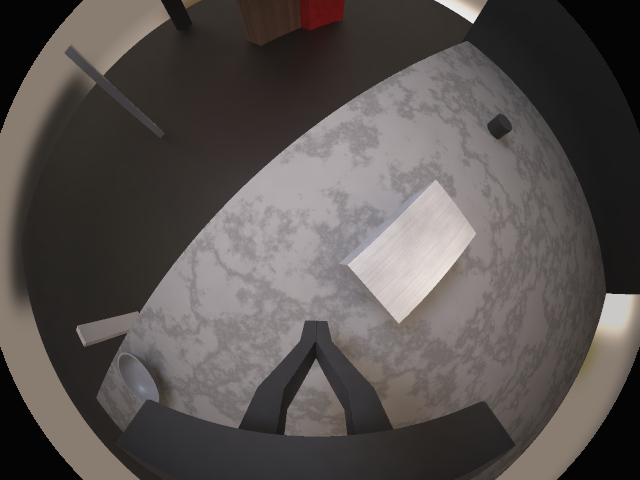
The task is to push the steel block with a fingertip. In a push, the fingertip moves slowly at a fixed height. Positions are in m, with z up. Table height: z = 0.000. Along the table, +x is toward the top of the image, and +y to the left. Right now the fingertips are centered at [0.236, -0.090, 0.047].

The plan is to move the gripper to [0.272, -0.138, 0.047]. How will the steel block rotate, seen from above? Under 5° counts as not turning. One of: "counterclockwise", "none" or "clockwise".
none

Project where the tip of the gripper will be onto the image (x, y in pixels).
[378, 281]

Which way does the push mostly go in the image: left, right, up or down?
right

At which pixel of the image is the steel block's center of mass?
[407, 249]

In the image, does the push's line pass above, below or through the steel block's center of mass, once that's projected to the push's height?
Through it

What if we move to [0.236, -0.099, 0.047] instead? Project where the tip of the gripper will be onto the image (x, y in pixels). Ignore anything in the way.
[328, 329]

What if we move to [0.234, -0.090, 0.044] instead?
[316, 329]

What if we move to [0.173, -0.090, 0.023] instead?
[316, 379]
